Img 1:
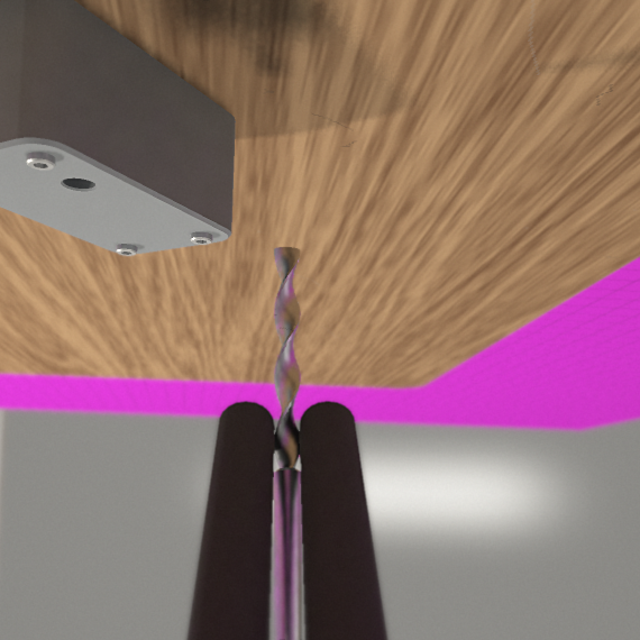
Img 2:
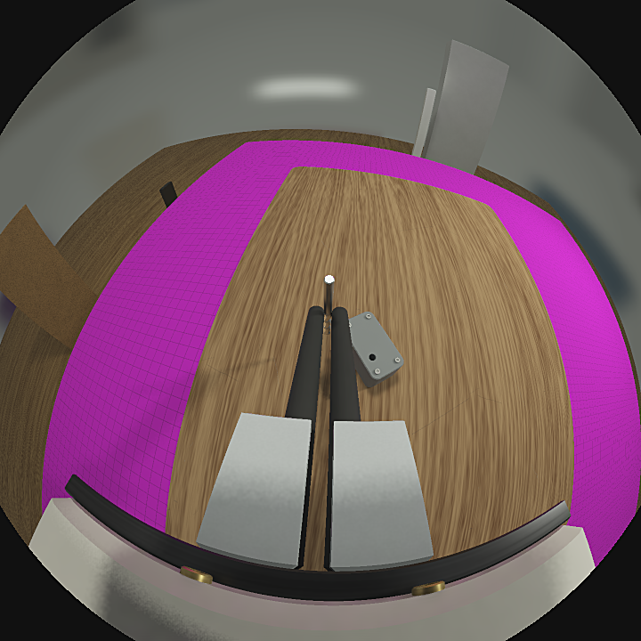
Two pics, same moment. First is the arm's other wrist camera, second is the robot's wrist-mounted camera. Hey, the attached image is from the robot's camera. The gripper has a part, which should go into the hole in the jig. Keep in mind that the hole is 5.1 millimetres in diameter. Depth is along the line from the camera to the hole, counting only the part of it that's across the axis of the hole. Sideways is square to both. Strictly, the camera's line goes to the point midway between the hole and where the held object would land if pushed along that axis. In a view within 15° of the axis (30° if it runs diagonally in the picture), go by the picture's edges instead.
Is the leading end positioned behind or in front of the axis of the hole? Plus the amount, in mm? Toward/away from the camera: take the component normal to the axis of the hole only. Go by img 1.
10 mm behind

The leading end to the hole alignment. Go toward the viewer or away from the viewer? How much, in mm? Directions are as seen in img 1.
10 mm toward

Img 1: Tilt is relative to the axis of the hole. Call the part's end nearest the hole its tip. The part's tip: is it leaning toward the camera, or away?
away

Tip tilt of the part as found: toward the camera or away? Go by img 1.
As found, the tip is tilted 9° away from the camera.

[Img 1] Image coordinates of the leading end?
[287, 249]

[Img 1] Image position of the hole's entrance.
[79, 184]

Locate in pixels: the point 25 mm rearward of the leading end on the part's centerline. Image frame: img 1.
[287, 385]

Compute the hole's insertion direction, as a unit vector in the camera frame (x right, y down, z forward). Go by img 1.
[0.03, -0.99, 0.10]

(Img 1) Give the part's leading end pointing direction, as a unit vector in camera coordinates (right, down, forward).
[0.00, -0.97, 0.25]

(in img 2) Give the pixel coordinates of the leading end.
[326, 333]

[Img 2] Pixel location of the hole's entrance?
[372, 357]

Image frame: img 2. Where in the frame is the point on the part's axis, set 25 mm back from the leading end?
[327, 320]

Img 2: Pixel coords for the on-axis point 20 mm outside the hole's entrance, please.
[379, 345]

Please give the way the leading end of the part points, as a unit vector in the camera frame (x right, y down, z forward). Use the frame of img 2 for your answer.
[0.01, 0.37, 0.93]

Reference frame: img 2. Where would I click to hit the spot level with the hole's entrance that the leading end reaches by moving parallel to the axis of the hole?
[326, 336]

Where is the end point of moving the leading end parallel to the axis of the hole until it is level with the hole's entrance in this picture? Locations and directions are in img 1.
[287, 219]
